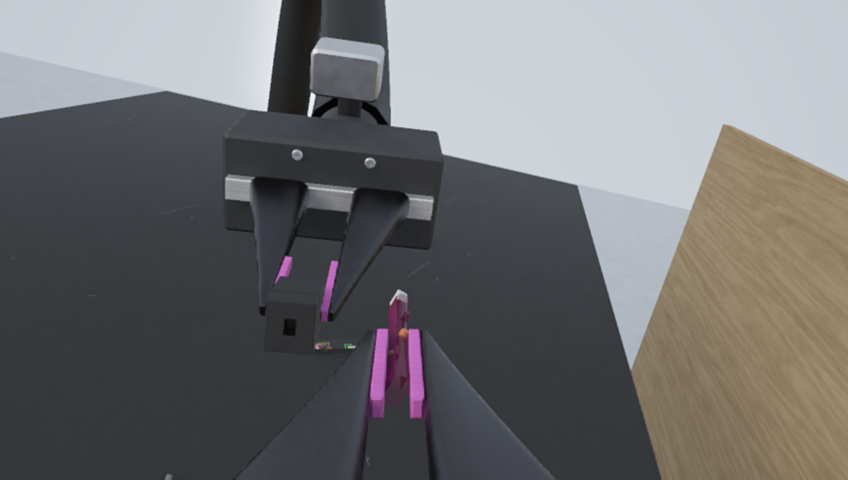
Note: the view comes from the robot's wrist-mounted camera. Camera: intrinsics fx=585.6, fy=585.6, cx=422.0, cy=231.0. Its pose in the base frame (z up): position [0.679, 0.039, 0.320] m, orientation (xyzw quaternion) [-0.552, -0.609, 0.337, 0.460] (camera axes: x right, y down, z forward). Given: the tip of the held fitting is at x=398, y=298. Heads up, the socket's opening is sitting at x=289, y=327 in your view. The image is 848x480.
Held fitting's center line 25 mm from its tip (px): x=398, y=328
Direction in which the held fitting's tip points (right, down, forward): [-0.03, -0.19, 0.98]
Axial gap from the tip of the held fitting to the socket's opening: 3 mm
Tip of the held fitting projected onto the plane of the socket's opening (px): x=398, y=295
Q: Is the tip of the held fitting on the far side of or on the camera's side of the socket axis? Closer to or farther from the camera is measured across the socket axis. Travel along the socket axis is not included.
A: Camera's side
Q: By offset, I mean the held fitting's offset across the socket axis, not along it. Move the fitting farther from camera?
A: Yes
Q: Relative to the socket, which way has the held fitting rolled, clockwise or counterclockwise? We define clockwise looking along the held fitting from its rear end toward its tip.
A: Clockwise
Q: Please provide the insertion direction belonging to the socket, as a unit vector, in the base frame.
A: [-0.99, 0.00, -0.14]
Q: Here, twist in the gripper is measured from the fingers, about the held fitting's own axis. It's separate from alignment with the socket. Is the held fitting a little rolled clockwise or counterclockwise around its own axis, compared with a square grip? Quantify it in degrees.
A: 30° clockwise
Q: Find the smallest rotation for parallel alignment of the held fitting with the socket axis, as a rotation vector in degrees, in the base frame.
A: [0, 2, 2]
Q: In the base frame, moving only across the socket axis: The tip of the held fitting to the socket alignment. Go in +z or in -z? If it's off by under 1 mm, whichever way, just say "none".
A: -z
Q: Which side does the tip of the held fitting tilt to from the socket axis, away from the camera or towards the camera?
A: Away
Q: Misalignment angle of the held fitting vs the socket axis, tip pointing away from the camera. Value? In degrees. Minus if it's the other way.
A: 2
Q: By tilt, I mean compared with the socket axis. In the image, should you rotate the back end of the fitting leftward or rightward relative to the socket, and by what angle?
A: Rightward, 2°
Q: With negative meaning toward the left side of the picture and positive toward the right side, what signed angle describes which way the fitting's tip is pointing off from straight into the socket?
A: +2°
